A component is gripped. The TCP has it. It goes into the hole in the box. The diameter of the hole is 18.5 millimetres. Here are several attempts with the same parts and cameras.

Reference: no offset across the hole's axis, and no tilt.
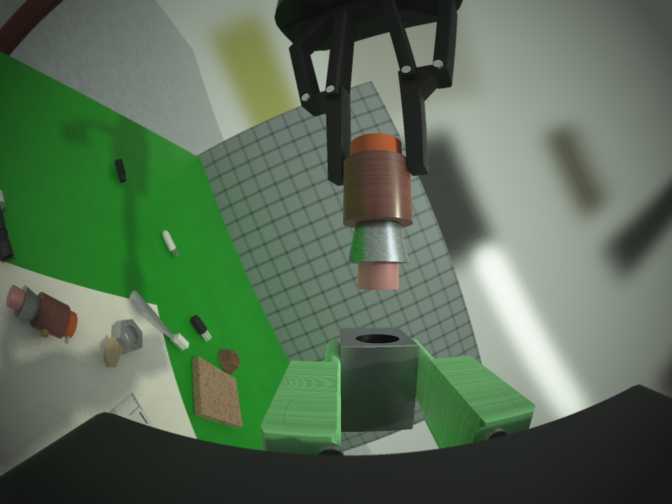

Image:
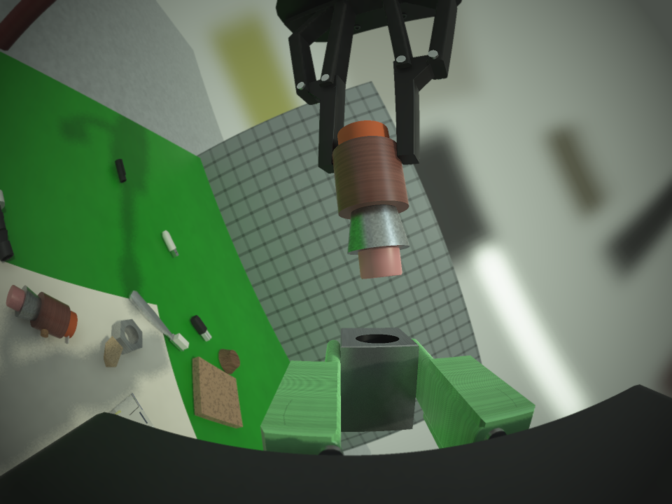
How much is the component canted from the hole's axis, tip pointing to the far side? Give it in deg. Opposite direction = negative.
-1

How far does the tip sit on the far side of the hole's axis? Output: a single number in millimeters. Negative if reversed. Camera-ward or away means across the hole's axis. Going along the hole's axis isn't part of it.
-4

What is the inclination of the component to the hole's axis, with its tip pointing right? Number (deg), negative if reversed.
6
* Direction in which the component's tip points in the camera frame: [0.10, 0.99, -0.12]
